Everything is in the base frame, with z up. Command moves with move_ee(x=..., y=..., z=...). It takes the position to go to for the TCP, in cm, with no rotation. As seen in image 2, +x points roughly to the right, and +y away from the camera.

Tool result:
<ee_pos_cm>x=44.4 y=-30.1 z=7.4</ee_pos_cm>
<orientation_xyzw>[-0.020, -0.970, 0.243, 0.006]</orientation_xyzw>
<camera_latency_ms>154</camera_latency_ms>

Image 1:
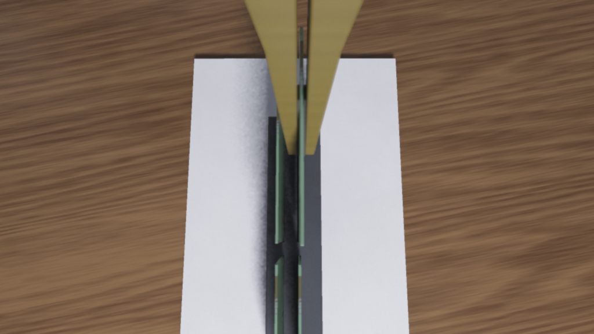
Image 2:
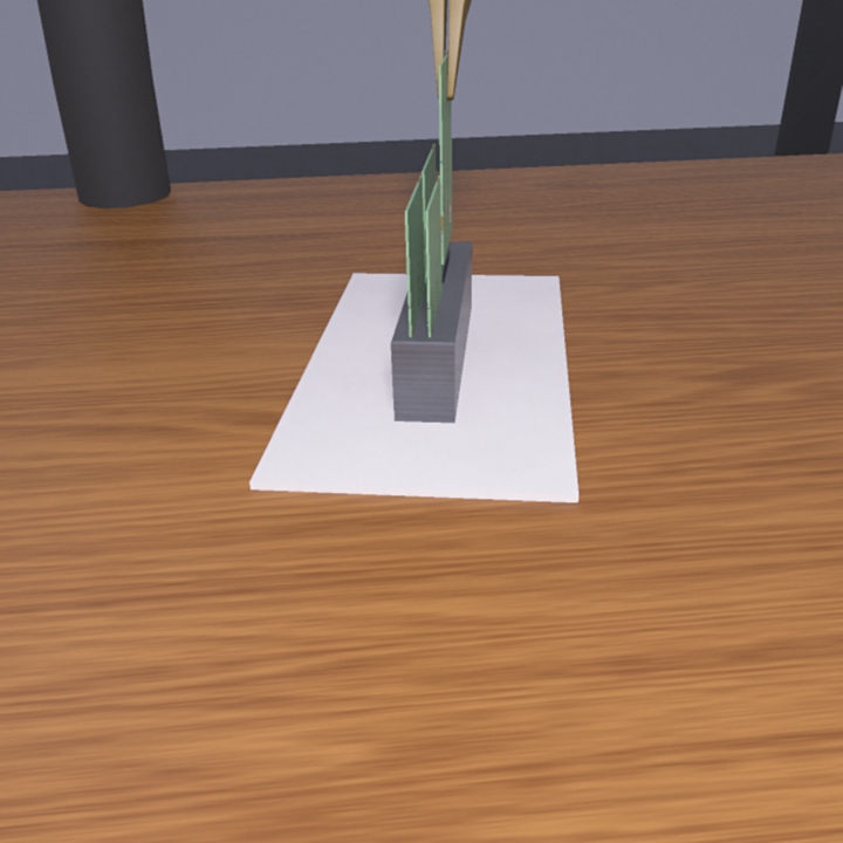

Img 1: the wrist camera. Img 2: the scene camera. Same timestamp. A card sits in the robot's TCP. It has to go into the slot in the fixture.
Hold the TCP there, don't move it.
move_ee(x=44.4, y=-30.1, z=7.4)
